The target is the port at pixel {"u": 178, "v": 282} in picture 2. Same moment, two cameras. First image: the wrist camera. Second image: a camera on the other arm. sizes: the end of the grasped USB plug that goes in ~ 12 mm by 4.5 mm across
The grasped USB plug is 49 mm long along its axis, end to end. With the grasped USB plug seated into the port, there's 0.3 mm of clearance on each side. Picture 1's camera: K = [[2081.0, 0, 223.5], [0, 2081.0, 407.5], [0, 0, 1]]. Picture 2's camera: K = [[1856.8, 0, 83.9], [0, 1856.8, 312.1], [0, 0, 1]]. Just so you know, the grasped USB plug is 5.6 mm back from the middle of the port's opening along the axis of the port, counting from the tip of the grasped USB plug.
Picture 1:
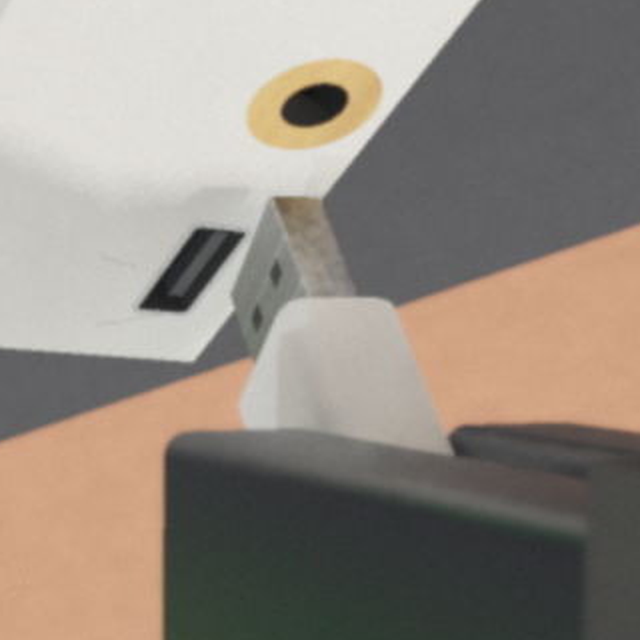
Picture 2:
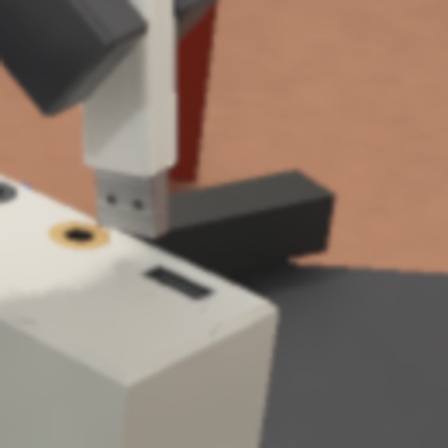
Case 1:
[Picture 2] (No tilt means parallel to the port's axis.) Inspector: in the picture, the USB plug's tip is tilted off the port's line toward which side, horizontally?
Right
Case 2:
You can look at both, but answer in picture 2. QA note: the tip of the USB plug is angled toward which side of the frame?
Right
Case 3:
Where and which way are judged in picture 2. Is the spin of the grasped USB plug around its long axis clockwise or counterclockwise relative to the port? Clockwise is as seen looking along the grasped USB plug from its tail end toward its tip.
counterclockwise
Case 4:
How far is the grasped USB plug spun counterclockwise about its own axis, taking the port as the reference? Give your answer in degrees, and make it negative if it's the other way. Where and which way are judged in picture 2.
9
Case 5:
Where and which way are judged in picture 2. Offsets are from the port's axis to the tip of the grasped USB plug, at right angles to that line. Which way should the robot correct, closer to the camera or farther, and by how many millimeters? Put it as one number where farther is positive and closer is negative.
-7.7 mm
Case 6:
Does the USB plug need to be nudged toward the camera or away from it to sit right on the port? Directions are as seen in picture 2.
Toward it
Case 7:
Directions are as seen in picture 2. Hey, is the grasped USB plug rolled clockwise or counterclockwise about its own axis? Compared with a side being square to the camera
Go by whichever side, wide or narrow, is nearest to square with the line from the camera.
clockwise
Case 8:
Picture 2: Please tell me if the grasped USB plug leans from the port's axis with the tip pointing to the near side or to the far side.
near side
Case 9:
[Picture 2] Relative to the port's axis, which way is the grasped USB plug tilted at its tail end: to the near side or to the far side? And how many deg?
far side, 4°
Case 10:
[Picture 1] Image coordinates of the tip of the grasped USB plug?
(273, 245)
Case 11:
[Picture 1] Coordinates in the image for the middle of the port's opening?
(190, 270)
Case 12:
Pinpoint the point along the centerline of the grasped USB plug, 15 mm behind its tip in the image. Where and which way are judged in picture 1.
(324, 382)
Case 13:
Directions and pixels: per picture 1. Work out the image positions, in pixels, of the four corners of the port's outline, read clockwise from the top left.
(196, 225), (248, 231), (185, 313), (135, 308)
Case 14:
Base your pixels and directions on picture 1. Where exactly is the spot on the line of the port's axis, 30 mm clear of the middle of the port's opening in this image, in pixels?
(269, 571)
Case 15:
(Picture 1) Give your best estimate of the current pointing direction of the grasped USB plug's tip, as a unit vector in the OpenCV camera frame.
[-0.25, -0.77, 0.59]
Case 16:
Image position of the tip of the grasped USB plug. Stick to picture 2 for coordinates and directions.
(132, 228)
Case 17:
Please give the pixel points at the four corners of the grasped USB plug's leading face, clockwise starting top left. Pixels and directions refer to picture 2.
(96, 226), (110, 218), (168, 230), (155, 239)
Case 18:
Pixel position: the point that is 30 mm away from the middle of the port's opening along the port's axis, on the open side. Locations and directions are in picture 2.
(196, 121)
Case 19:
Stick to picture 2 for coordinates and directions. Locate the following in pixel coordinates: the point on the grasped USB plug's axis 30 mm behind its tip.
(126, 61)
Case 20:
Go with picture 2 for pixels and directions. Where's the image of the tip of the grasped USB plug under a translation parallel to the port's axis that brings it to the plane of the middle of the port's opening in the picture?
(129, 257)
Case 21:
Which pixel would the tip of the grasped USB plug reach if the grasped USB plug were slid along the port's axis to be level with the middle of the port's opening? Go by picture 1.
(257, 191)
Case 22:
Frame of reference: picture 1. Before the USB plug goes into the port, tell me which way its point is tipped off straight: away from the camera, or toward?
Away
